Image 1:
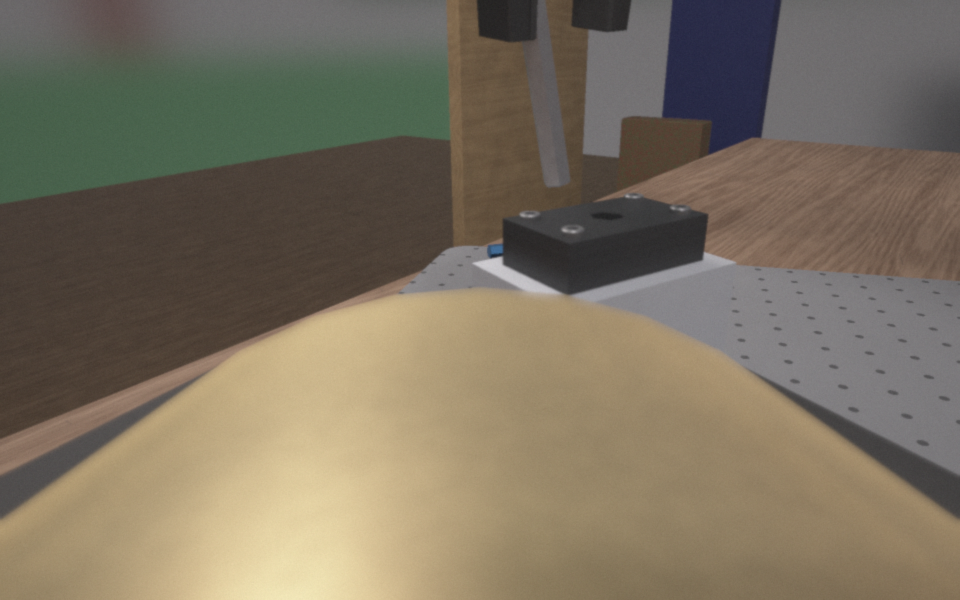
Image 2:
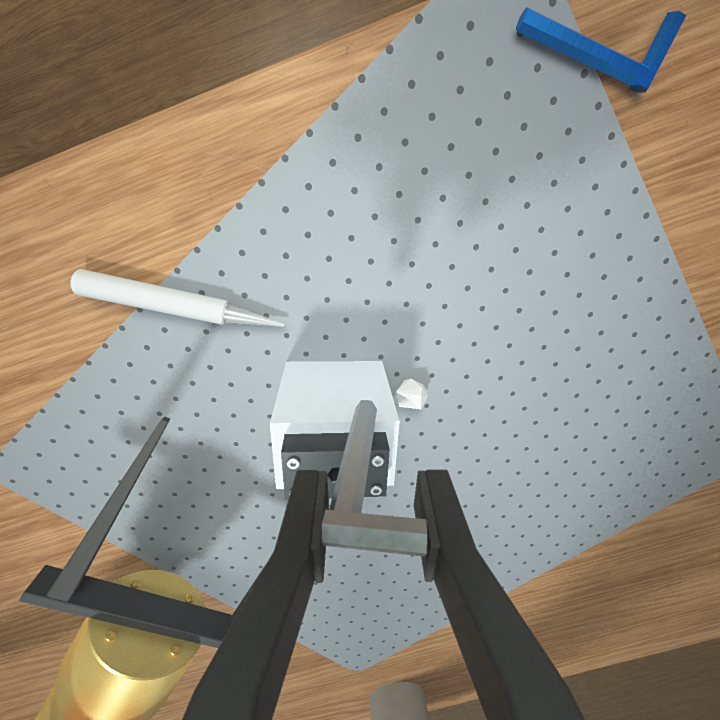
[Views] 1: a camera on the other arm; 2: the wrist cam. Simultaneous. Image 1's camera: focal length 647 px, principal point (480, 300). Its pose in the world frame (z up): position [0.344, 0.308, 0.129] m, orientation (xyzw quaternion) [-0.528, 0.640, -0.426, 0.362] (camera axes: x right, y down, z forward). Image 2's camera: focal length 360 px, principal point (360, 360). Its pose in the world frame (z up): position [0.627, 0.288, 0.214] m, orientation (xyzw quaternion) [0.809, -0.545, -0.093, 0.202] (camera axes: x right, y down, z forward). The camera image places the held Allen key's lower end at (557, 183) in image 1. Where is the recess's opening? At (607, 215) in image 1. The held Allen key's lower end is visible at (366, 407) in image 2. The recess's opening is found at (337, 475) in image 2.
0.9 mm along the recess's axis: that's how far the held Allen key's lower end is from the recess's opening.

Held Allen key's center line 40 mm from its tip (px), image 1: (539, 59)
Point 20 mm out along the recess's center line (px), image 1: (611, 142)
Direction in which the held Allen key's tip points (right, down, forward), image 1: [0.19, 0.88, 0.44]
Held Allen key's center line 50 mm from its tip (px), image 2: (349, 491)
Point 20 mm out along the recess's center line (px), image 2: (338, 508)
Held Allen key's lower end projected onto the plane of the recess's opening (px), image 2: (366, 406)
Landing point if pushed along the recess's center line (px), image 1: (557, 186)
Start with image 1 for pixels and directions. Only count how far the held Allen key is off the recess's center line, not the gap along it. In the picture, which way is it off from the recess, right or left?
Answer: left
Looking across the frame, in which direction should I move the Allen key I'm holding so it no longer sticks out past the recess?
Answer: To the right.
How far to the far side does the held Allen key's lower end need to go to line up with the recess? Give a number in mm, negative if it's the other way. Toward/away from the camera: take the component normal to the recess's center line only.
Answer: -37.2
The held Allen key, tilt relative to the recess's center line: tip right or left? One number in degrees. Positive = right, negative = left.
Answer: 10
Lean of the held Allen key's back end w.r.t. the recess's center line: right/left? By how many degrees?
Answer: Left, 10 degrees
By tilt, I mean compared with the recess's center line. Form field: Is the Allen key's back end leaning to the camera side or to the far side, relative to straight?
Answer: The back end leans 6° to the camera side.
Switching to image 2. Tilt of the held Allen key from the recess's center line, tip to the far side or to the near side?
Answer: Far side
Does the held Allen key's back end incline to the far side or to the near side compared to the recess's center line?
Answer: Near side
